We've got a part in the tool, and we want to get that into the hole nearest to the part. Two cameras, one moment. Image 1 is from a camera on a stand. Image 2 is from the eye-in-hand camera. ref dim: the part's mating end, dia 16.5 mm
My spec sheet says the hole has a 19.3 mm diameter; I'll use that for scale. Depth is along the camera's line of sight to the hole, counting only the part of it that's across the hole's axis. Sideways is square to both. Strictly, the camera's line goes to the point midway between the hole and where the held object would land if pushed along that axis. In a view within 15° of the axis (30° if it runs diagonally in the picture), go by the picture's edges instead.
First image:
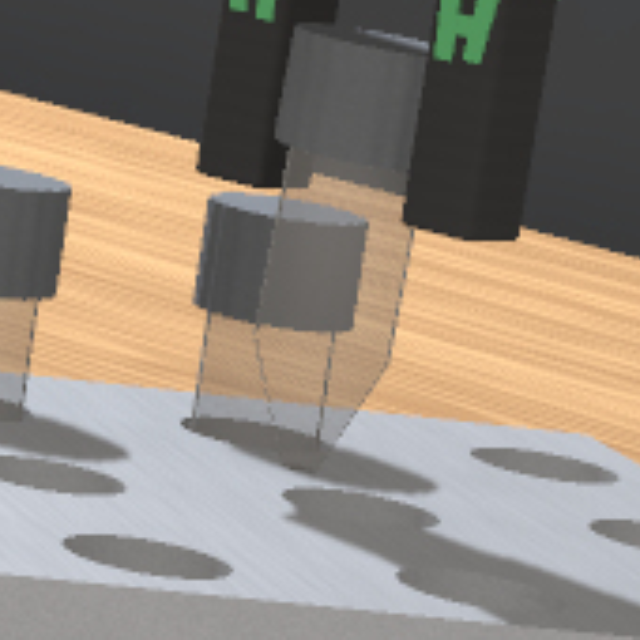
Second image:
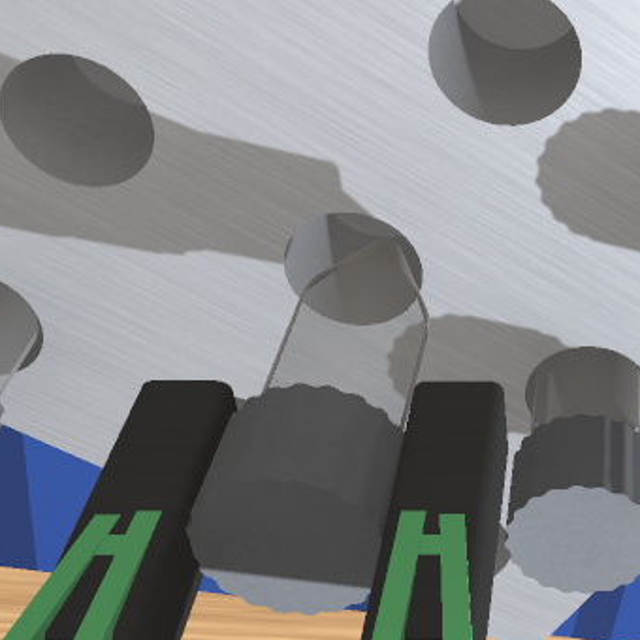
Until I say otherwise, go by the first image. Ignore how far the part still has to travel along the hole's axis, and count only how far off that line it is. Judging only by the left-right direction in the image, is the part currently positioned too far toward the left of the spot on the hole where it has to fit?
Yes

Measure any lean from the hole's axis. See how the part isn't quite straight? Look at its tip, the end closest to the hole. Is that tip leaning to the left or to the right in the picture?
Left

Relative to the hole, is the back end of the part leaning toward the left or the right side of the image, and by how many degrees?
Toward the right side, 2 degrees
